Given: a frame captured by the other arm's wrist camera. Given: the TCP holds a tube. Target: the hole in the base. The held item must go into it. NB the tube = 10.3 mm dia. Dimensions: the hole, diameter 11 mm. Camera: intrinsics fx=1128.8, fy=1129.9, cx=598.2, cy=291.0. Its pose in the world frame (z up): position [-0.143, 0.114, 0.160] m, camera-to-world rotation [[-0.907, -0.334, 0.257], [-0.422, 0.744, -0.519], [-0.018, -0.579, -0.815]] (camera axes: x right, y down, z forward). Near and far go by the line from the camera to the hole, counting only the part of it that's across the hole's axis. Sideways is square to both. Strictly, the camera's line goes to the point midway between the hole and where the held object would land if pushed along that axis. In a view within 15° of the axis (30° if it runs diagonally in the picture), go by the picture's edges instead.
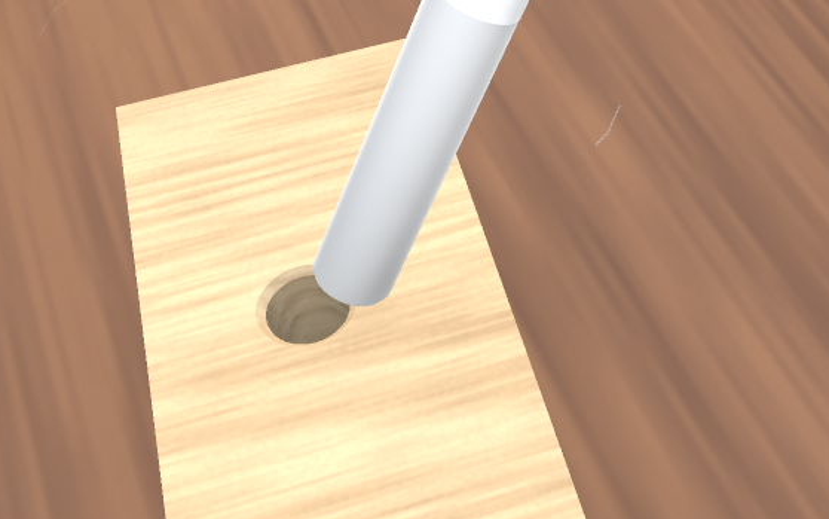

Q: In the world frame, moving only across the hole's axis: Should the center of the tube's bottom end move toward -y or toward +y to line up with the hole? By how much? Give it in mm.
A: 3.4 mm +y
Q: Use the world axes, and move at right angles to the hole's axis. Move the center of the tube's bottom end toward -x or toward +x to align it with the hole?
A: +x
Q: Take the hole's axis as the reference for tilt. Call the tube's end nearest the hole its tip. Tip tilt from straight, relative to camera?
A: 4° toward the camera.
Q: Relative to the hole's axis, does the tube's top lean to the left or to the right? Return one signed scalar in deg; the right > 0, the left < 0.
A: 32
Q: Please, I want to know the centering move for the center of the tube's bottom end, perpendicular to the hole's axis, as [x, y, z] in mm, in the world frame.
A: [5.5, 3.4, 0.0]
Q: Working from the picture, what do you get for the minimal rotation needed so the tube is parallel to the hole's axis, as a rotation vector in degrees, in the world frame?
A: [-26, 18, 0]
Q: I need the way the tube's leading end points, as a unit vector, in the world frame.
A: [0.30, 0.44, -0.85]
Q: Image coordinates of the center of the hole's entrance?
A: (306, 304)
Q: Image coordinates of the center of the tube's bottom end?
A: (350, 280)
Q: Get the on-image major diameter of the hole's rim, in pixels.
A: 87
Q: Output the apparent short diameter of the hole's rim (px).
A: 67
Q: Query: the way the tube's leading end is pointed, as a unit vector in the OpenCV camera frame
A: [-0.44, 0.72, 0.54]
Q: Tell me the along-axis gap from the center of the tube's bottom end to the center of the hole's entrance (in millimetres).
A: 4.1
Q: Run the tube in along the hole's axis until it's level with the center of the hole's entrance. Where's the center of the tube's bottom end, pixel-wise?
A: (356, 299)
